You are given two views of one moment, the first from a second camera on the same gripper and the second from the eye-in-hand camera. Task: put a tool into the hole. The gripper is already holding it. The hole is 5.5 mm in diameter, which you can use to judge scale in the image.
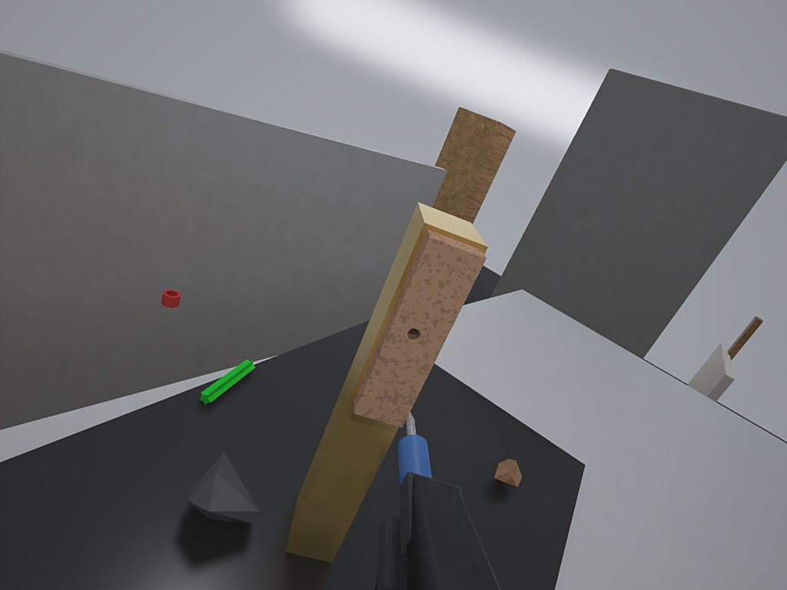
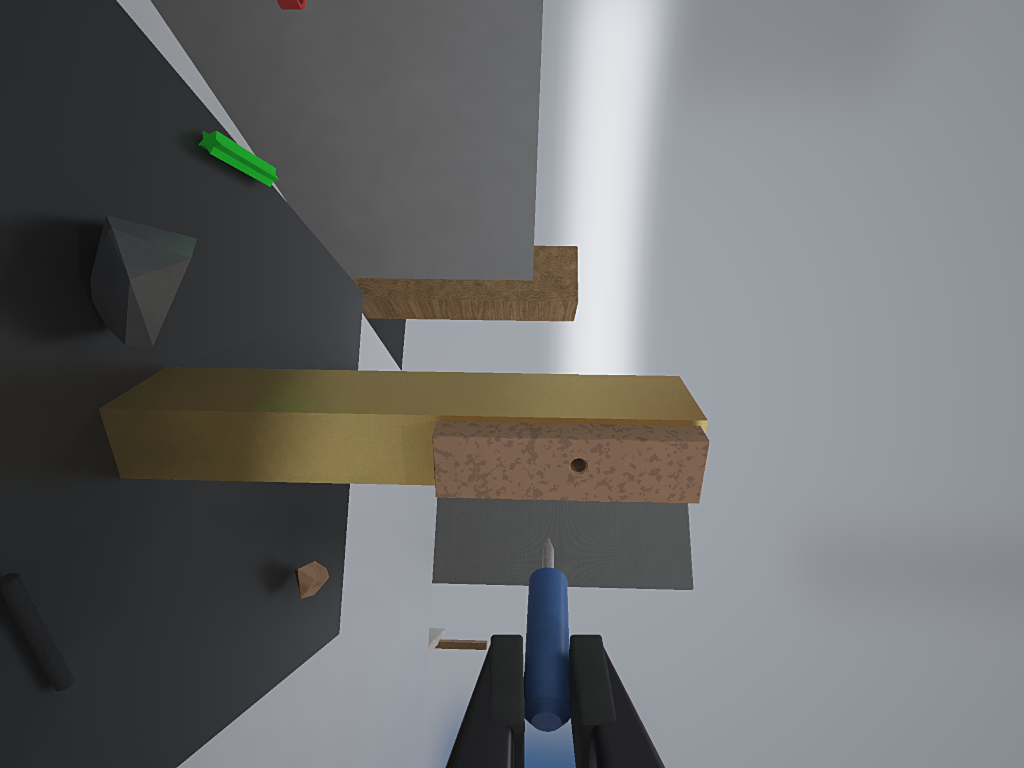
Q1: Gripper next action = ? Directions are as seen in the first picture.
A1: Tilt the tool's rear end 2.8° toward the viewer, pivoting on its tip. Move the tool 5 mm to the right and 11 mm toward the viewer. Then guide it straight in.
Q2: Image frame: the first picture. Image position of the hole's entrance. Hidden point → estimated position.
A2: (413, 334)
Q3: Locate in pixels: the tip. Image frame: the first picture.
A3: (409, 411)
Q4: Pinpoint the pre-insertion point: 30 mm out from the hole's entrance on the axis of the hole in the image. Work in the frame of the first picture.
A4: (417, 373)
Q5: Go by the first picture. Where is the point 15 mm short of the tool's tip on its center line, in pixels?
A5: (412, 441)
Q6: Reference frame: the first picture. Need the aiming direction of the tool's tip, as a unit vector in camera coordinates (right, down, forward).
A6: [-0.03, -0.45, 0.89]
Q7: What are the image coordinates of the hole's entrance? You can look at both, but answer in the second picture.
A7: (578, 466)
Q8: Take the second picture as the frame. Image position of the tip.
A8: (548, 538)
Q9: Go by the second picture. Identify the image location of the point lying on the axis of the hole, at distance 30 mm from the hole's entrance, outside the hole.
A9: (586, 519)
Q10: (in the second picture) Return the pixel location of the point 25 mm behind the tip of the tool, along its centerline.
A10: (547, 607)
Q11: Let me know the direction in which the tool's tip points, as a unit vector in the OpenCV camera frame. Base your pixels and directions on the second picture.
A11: [0.07, -0.43, 0.90]
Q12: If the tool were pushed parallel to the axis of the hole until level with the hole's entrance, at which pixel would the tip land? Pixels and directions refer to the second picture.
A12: (545, 467)
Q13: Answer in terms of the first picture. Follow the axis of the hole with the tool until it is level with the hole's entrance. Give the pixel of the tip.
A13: (405, 356)
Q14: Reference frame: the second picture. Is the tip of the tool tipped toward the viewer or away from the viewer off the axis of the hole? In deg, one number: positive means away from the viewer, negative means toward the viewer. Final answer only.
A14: -1.6
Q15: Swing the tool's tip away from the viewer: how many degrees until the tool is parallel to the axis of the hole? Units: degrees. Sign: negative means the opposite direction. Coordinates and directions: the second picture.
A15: +1.6
